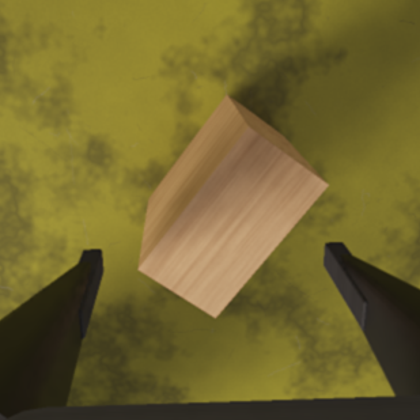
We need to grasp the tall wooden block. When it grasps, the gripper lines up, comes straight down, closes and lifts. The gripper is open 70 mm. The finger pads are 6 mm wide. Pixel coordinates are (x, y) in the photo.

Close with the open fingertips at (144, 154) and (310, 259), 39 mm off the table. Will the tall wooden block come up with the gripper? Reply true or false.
true
